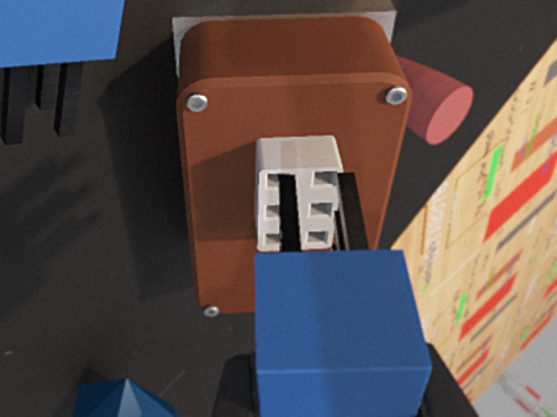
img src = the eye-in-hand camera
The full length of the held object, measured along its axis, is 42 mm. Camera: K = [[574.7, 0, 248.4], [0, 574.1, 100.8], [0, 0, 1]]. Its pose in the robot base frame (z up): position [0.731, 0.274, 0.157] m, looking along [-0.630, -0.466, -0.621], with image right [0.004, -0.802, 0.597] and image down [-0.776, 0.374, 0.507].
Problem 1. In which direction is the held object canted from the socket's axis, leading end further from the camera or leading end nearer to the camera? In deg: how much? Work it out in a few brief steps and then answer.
If it were straight, the held object would be seen about 51° from end-on
It's seen about 52° from end-on
Its tail end leans 52 - 51 = 1° further from the camera, so its leading end points nearer to the camera
=> Nearer, 1°
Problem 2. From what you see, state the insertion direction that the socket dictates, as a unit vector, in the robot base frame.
[0.00, -0.55, -0.84]
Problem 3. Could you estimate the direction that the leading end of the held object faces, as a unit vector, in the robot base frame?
[0.01, -0.60, -0.80]
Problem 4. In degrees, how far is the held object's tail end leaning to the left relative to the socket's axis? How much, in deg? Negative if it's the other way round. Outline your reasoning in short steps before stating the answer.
Leading end at (314, 216)
30 mm back along its center line: (329, 349)
If it were straight, that would be at (339, 347)
The difference has a component of 10.4 px to the left
At about 5.6 px/mm, that's 10.4 / 5.6 = 1.9 mm
Its tail end leans asin(1.9 / 30) = 4° that way, so its leading end points to the right
=> 4
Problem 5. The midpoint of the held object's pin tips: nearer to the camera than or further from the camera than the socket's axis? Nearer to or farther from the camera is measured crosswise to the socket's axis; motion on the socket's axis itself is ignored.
Nearer
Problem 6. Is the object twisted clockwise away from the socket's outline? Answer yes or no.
No
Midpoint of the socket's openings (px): (297, 211)
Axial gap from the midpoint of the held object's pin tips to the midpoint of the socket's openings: 19.3 mm
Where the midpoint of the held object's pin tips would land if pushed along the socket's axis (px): (302, 154)
